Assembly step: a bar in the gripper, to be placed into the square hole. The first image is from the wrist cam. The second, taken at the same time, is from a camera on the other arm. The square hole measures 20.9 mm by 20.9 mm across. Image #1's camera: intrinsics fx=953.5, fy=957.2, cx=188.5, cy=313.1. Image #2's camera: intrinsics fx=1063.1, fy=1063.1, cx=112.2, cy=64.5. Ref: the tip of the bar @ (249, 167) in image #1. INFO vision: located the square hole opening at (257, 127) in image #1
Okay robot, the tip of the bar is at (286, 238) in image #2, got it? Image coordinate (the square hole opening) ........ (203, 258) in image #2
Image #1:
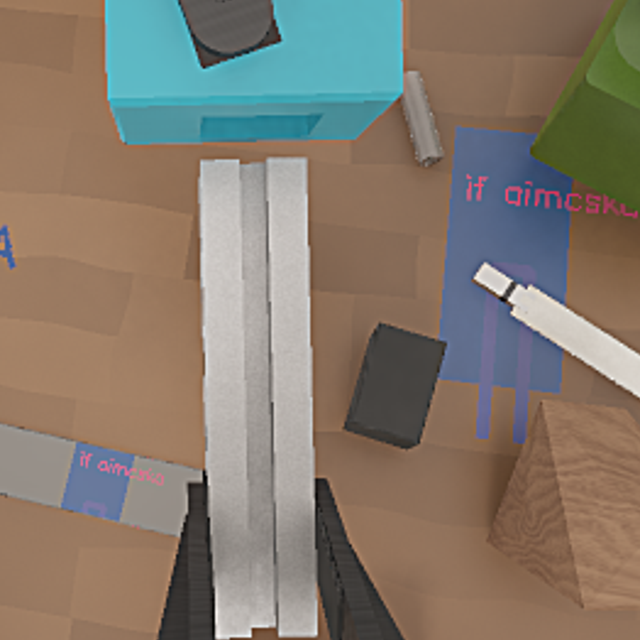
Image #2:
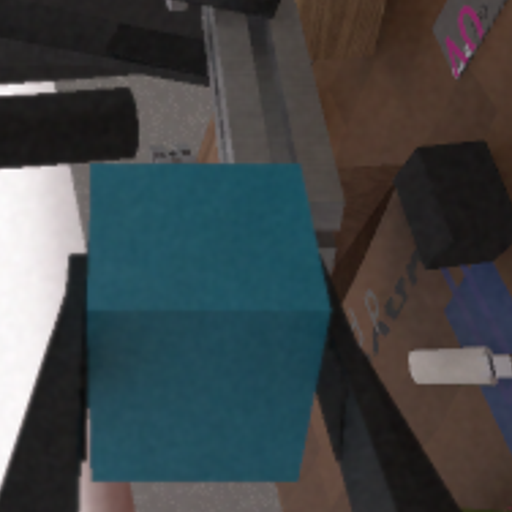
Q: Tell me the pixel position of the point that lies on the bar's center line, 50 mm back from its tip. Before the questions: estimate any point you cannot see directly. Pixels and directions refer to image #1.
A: (255, 419)
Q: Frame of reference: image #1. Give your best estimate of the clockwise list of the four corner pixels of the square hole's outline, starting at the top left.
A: (201, 117), (323, 114), (307, 136), (199, 139)
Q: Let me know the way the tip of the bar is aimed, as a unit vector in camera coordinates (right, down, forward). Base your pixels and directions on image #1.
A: [-0.02, -1.00, 0.00]
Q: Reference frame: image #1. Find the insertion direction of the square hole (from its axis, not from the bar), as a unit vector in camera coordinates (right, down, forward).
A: [-0.02, -1.00, 0.00]
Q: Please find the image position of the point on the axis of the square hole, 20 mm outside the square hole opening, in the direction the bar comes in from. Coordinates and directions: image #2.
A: (196, 185)
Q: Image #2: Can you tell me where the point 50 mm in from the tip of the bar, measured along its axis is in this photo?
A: (258, 80)
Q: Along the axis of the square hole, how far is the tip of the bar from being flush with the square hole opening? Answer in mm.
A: 4.7 mm
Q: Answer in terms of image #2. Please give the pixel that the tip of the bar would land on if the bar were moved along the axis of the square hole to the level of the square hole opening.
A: (289, 256)
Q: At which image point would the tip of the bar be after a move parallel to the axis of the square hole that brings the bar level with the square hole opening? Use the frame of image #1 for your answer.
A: (248, 143)
